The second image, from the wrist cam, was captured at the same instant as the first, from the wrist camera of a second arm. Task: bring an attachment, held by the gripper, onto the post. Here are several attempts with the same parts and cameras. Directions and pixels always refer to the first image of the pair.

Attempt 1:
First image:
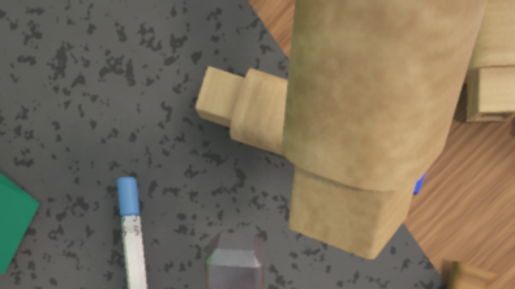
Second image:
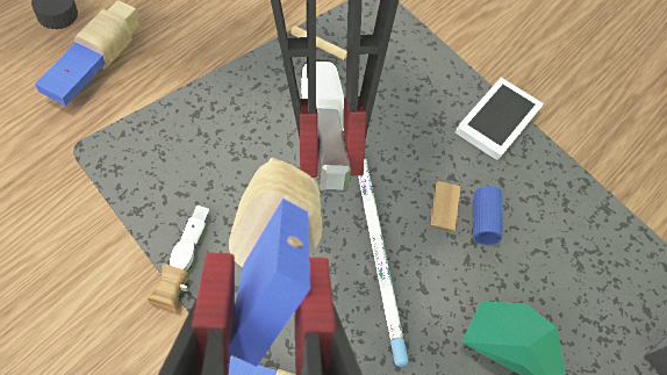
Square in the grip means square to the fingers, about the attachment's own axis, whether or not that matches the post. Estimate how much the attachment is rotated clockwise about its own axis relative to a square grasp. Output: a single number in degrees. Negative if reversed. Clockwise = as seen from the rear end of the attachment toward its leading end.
+27
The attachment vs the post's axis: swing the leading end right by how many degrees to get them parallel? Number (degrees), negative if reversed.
+2
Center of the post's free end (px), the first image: [236, 241]

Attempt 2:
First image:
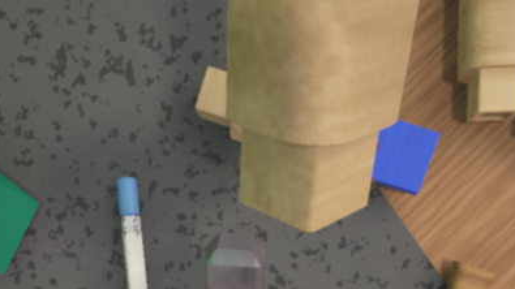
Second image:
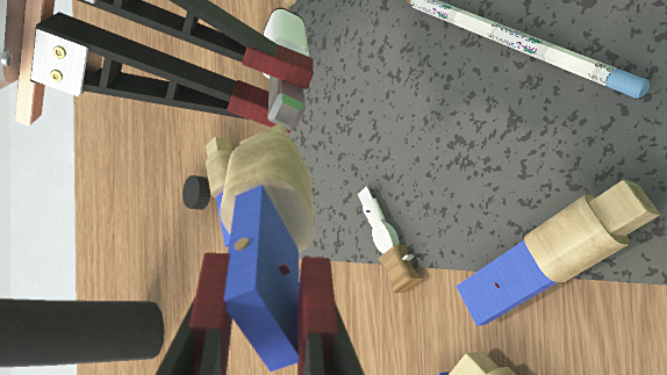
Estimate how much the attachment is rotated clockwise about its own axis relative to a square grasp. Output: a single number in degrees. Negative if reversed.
-29
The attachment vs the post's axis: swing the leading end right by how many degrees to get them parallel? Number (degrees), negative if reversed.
+1
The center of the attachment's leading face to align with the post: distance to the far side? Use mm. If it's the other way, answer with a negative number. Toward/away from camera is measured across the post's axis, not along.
+0.7
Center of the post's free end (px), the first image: [236, 241]

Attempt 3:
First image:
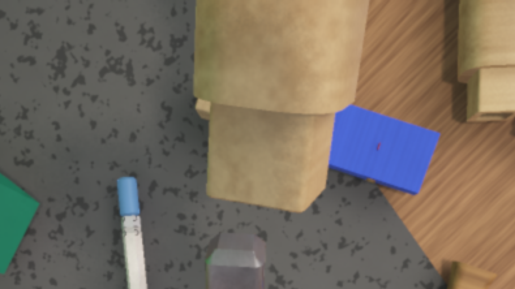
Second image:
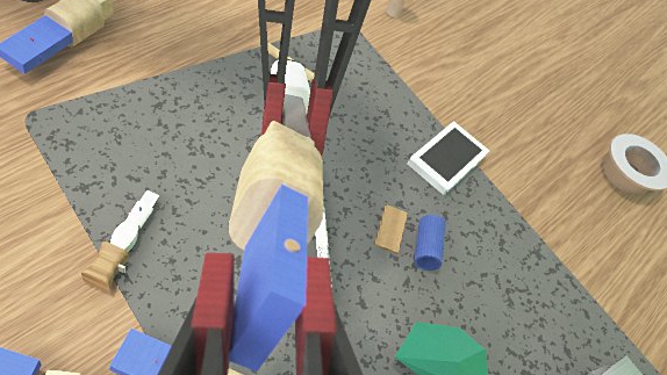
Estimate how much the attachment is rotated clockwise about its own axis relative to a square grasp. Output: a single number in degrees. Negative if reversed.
+24
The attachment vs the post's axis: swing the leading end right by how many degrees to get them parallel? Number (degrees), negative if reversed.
+3
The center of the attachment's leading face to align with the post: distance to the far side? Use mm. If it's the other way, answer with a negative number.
+3.0
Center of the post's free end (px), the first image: [236, 241]

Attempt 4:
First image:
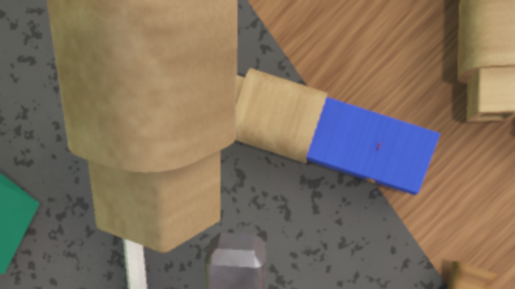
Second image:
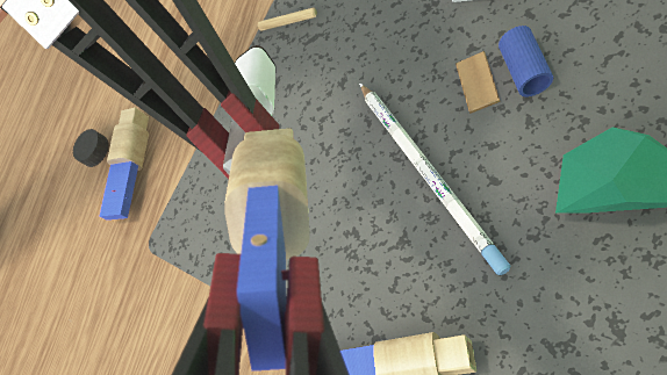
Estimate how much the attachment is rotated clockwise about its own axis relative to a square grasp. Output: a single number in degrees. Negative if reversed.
-9
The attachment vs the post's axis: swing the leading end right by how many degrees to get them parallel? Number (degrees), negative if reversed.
0
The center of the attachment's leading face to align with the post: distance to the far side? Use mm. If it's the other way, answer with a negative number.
-1.2
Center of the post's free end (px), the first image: [236, 241]

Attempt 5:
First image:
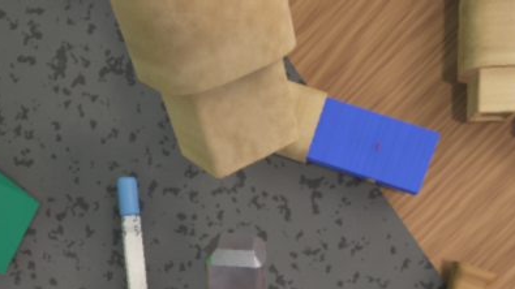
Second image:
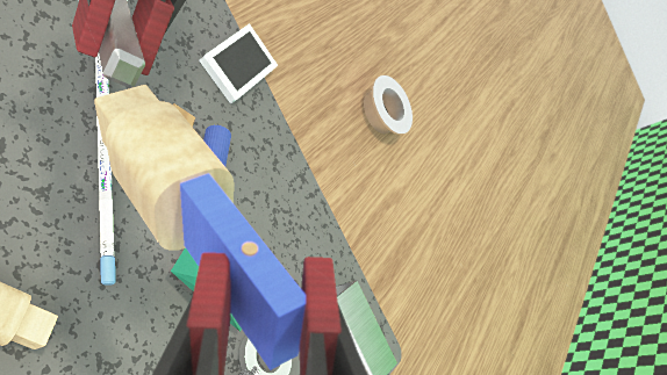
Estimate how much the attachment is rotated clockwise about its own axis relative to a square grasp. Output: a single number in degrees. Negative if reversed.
+3
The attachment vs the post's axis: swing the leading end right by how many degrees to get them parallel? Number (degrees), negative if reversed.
-16
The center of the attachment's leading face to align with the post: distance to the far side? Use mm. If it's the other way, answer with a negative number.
-5.2
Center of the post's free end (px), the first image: [236, 241]
